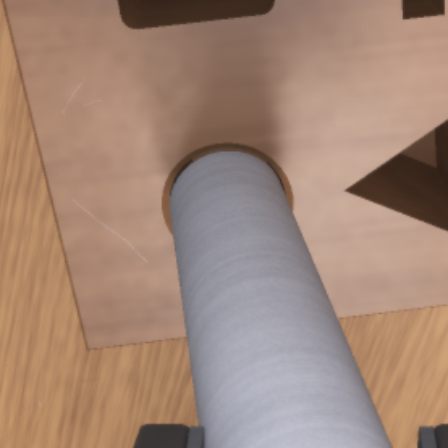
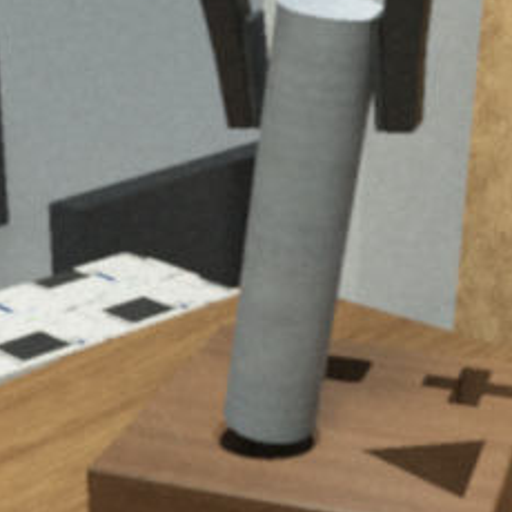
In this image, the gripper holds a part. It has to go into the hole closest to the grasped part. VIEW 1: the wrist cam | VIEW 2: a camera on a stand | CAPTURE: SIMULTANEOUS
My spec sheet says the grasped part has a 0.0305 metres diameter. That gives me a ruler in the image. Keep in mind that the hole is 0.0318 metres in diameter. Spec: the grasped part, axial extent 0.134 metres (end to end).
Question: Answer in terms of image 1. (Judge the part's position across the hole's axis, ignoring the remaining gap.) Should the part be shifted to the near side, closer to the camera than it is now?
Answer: No
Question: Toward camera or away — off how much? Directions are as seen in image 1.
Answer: 2.2 mm toward the camera.
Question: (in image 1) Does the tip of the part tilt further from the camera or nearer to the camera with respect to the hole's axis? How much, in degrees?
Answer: 0.9° nearer
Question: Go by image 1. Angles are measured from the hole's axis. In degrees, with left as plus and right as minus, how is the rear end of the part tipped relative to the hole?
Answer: -7.3°
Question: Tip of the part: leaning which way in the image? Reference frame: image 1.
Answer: Left
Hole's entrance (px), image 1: (228, 204)
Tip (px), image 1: (227, 204)
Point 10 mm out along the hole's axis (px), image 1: (227, 219)
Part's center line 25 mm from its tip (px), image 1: (239, 247)
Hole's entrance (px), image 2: (266, 435)
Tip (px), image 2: (269, 418)
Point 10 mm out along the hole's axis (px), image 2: (267, 407)
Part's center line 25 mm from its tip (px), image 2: (279, 351)
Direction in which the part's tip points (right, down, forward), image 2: [-0.08, 0.85, 0.52]
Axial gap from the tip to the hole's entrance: 5.1 mm
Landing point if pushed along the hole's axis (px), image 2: (269, 432)
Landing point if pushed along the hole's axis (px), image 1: (227, 197)
